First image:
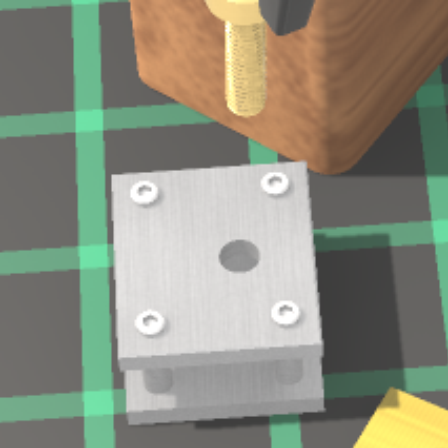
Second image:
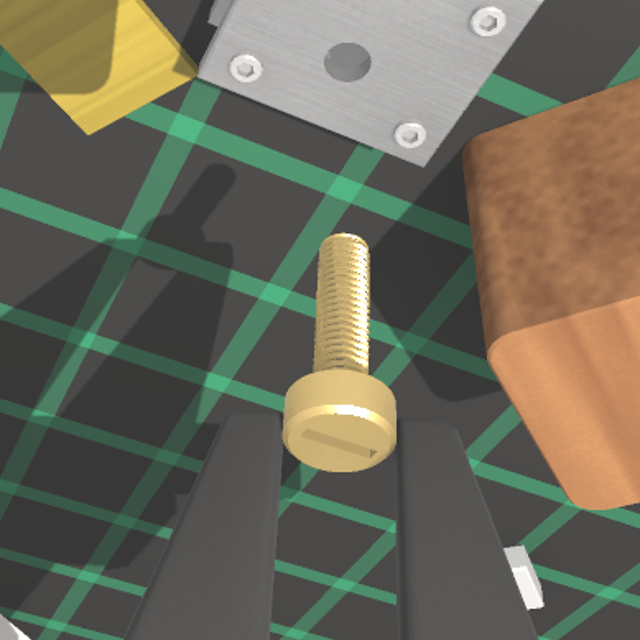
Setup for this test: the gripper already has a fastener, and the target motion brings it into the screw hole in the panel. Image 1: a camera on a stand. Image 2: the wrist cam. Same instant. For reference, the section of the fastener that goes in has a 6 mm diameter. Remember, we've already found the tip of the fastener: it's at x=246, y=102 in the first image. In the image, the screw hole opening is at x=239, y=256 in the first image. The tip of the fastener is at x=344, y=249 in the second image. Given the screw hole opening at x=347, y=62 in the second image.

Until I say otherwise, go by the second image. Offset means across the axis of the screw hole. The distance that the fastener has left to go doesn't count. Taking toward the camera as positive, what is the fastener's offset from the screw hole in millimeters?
-2.9 mm
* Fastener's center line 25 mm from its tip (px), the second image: x=339, y=427
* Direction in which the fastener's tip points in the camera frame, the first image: [0.00, 0.49, 0.87]

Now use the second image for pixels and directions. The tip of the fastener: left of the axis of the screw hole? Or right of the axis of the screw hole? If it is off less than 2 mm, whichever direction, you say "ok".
ok
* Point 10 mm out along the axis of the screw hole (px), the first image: x=236, y=217

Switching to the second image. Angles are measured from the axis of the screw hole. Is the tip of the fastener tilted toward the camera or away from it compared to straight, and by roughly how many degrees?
Toward the camera, 2°

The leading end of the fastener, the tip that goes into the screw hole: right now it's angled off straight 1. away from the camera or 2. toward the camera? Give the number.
2
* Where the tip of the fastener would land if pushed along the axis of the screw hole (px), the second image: x=345, y=79
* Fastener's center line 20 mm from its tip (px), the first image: x=245, y=5
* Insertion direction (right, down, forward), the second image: [0.06, -0.64, 0.76]
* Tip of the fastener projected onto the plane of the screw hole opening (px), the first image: x=255, y=249
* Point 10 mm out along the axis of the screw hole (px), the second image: x=347, y=103
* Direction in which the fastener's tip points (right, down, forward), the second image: [0.07, -0.67, 0.74]

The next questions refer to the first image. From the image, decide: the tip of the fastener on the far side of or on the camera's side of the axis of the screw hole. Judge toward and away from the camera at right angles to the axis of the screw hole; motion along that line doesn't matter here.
Far side

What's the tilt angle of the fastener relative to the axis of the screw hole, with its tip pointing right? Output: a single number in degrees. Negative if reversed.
-2
